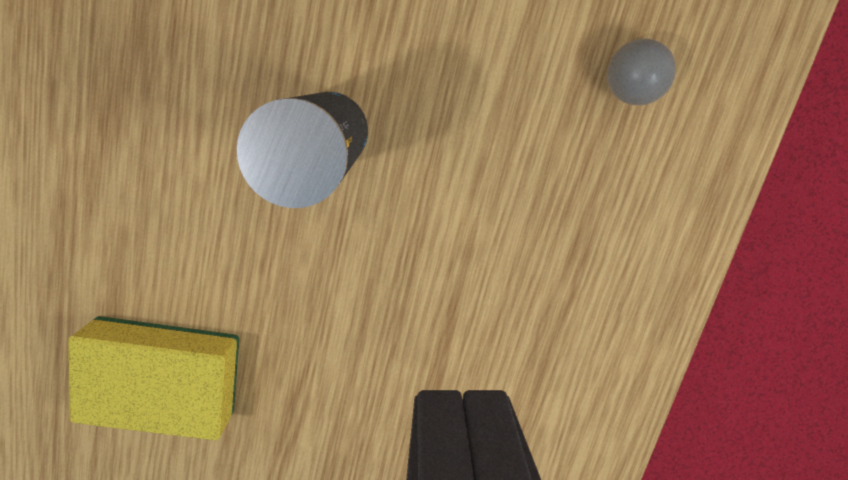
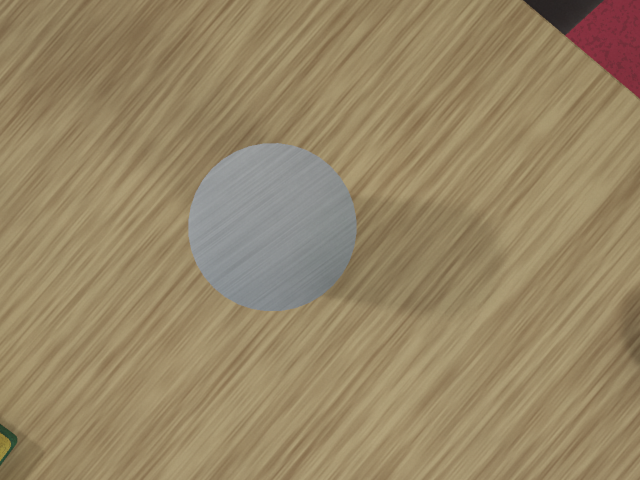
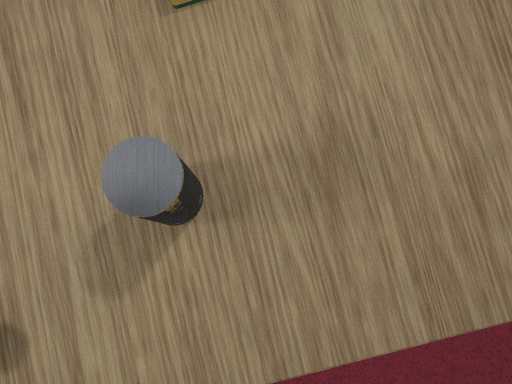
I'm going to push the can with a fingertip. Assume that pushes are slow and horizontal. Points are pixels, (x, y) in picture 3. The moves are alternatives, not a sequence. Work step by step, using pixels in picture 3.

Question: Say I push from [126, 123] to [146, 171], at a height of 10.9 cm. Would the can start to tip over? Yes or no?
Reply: Center of mass: [161, 188]
The push is 10.9 cm up, and the edge of the base is 2.6 cm past the center of mass.
Tipping takes table friction over about 0.2, and most tables have more.
Answer: Yes

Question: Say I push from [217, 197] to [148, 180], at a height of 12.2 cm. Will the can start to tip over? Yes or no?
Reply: Center of mass: [161, 188]
The push is 12.2 cm up, and the edge of the base is 2.6 cm past the center of mass.
Tipping takes table friction over about 0.2, and most tables have more.
Answer: Yes
